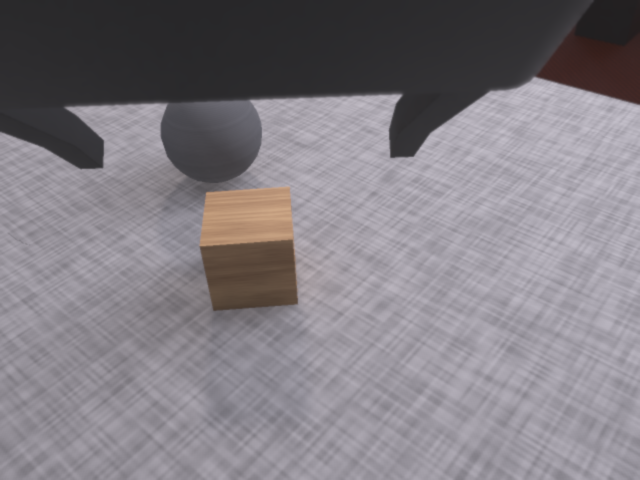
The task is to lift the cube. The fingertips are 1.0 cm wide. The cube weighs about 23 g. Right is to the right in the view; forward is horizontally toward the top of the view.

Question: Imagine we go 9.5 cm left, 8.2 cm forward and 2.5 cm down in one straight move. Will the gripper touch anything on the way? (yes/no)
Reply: yes
